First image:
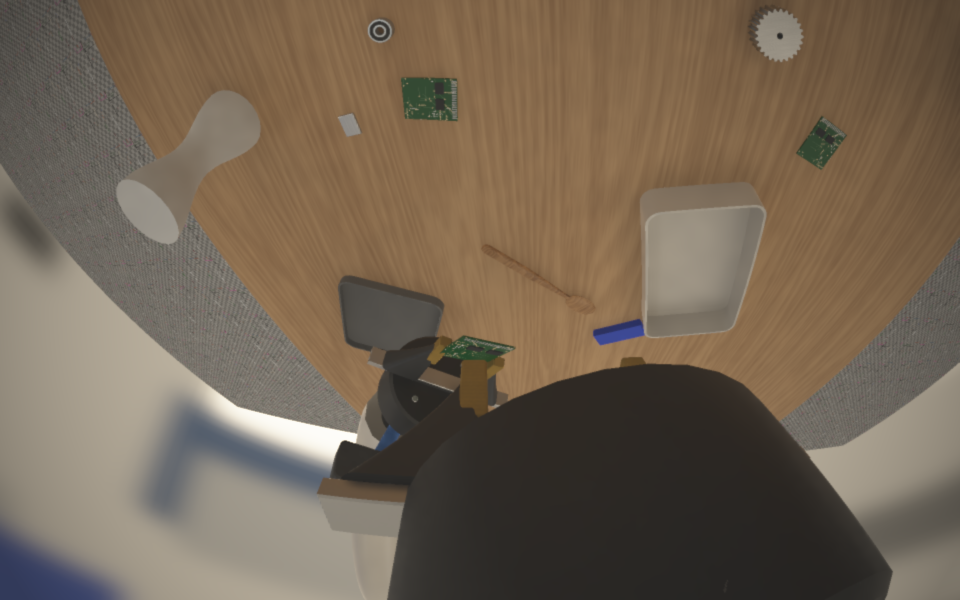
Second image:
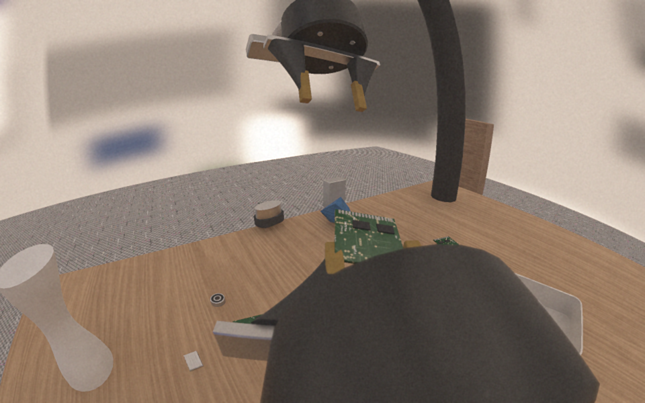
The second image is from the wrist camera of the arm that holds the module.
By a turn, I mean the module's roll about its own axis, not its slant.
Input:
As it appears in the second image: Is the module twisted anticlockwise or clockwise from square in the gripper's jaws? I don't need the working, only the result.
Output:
clockwise
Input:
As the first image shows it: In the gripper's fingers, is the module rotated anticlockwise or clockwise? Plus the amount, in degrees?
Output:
anticlockwise, 10°
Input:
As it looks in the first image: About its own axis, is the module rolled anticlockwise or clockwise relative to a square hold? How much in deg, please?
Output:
anticlockwise, 10°
